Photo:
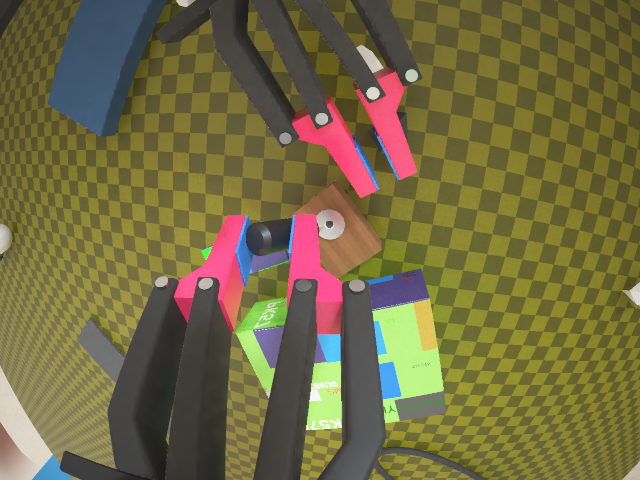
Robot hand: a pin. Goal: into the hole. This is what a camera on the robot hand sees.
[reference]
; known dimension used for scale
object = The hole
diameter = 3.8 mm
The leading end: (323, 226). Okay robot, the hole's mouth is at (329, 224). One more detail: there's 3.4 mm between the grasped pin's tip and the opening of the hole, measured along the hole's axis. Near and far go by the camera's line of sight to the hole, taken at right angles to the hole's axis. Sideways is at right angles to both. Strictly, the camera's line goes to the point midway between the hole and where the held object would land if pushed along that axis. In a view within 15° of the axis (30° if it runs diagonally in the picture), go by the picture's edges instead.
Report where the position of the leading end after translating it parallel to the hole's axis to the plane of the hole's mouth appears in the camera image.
(324, 224)
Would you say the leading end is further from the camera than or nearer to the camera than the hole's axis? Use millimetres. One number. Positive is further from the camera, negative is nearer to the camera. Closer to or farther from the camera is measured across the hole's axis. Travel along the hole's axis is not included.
1.1
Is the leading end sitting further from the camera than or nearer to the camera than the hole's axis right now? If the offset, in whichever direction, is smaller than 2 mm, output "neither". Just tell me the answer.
neither
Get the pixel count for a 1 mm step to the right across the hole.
2.0
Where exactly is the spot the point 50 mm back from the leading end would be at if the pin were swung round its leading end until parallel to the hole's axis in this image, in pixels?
(301, 266)
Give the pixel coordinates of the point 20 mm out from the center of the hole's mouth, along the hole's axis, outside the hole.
(323, 236)
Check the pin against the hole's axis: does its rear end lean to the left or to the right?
Left
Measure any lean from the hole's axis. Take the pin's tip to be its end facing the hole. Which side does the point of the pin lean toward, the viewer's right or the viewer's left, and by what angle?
The viewer's right, 22°
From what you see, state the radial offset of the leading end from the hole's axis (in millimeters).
2.3 mm
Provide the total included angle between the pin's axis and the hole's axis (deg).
22 deg
